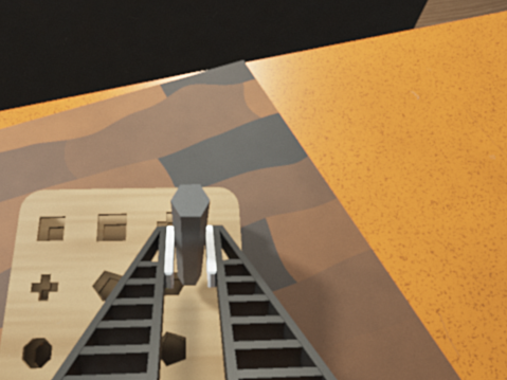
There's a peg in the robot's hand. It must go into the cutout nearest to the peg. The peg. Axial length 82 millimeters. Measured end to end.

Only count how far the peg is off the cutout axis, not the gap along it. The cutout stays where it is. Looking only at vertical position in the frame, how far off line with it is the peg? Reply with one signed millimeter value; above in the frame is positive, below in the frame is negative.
+2.3 mm
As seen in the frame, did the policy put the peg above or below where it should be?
Above
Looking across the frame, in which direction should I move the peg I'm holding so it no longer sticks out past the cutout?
To the left.
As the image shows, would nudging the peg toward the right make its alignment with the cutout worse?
Yes
